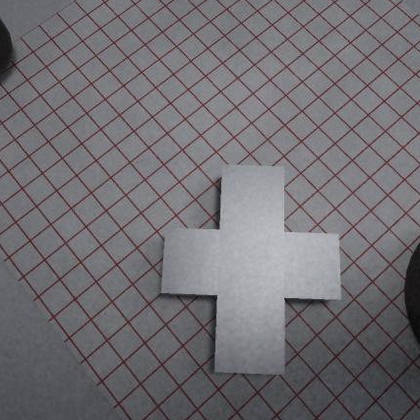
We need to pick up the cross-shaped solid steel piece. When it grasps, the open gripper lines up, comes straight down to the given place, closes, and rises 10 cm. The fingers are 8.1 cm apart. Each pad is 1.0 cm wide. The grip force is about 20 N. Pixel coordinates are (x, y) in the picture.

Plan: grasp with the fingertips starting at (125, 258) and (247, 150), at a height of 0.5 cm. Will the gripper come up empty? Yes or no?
Yes
